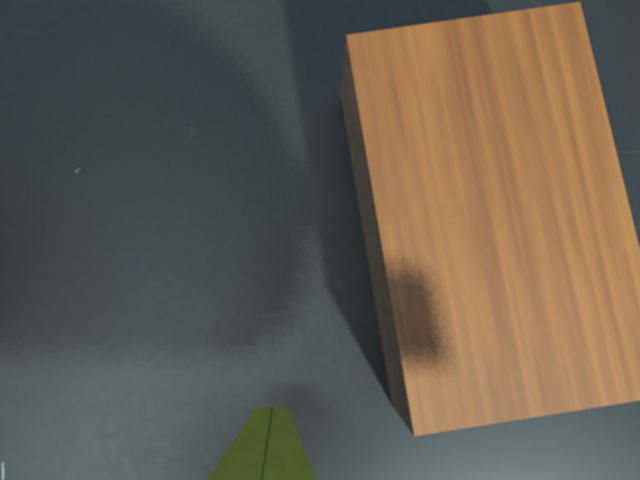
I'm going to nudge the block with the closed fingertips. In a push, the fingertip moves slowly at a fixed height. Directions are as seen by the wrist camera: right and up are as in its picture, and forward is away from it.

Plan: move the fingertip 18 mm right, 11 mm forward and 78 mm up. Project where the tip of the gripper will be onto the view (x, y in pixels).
(353, 68)

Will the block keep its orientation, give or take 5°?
No

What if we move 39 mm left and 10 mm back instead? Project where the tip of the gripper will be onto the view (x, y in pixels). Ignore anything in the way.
(69, 429)

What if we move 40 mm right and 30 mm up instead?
(457, 273)
